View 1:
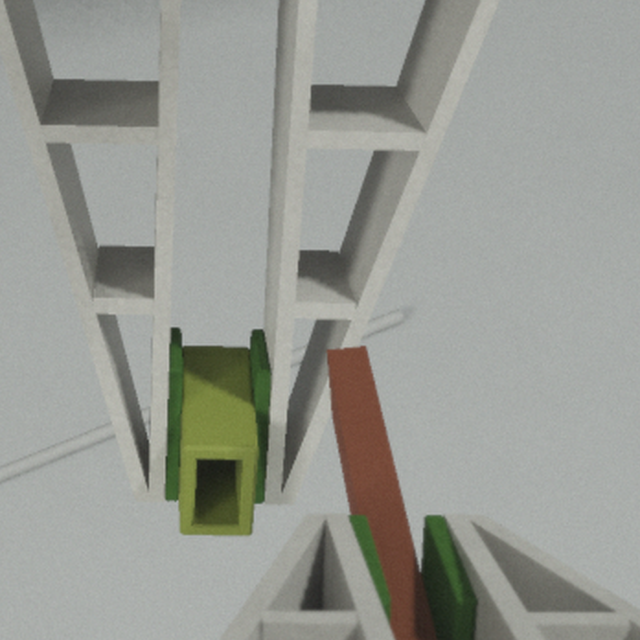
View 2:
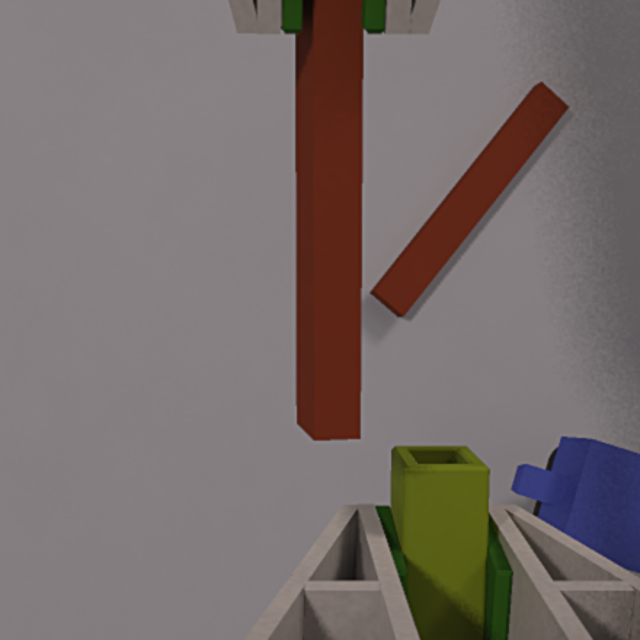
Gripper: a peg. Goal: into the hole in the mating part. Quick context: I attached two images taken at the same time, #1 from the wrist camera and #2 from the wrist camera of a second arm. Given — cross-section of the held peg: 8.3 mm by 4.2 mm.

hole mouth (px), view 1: [218, 493]
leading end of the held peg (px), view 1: [348, 381]
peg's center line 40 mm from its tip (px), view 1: [398, 612]
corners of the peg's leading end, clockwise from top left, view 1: [326, 349], [366, 345], [370, 412], [331, 416]
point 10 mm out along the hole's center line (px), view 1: [220, 546]
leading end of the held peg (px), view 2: [327, 430]
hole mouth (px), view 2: [438, 455]
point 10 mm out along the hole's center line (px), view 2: [440, 360]
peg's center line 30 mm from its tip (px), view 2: [328, 85]
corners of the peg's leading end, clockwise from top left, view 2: [296, 423], [340, 421], [360, 439], [313, 441]
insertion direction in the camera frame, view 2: [0.00, 0.99, 0.16]
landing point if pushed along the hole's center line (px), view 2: [326, 492]
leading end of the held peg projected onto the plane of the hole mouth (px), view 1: [344, 354]
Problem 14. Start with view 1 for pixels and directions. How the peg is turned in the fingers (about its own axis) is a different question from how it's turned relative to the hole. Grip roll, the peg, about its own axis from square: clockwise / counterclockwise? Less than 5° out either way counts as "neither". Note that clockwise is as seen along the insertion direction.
counterclockwise
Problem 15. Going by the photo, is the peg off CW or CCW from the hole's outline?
It's off 8° CCW.
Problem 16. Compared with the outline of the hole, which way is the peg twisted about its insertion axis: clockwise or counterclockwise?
It's twisted counterclockwise.
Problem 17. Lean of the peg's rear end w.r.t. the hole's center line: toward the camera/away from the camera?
toward
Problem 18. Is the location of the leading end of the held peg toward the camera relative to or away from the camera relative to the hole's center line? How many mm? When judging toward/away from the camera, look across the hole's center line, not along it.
toward, 17.1 mm
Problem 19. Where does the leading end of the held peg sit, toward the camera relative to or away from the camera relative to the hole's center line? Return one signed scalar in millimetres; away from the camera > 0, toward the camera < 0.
-17.1
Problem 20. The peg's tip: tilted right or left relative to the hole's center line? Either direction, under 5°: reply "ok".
ok
